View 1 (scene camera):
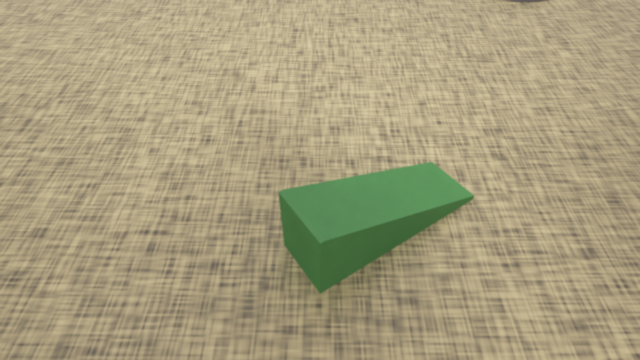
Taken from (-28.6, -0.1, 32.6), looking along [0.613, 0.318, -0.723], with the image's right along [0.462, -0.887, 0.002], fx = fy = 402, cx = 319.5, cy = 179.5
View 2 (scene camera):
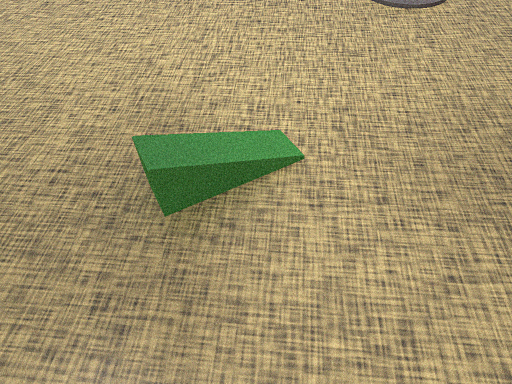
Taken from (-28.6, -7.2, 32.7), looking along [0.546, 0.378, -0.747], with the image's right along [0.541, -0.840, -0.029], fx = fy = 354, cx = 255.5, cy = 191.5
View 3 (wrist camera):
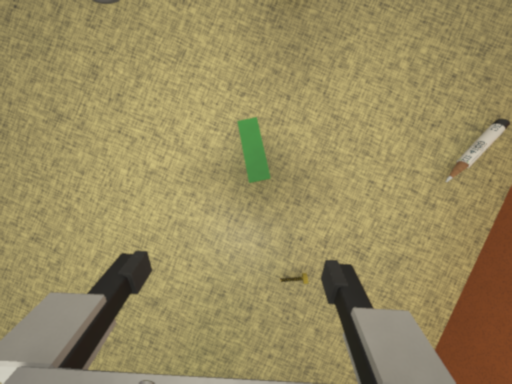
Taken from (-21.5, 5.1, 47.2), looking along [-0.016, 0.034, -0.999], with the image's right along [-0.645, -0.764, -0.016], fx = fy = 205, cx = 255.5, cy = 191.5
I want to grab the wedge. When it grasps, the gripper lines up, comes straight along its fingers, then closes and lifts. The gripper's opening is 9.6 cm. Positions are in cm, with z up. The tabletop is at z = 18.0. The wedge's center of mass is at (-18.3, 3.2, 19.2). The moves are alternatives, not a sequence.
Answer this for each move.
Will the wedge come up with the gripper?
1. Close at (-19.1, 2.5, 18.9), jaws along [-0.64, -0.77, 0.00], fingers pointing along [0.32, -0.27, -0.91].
Yes
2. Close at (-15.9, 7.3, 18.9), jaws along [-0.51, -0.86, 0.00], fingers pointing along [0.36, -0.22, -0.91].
No
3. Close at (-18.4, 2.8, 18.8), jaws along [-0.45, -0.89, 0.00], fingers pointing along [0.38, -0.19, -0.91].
Yes
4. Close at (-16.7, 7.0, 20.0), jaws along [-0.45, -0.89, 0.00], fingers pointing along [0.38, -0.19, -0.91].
No
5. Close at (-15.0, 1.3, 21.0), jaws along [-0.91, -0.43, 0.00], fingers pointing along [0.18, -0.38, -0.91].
No
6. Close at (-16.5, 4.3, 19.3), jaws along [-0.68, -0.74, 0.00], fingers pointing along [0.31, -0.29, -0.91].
Yes
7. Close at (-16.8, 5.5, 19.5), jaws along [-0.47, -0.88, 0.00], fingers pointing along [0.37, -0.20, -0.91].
Yes
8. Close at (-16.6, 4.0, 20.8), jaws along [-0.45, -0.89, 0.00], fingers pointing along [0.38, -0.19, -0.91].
No
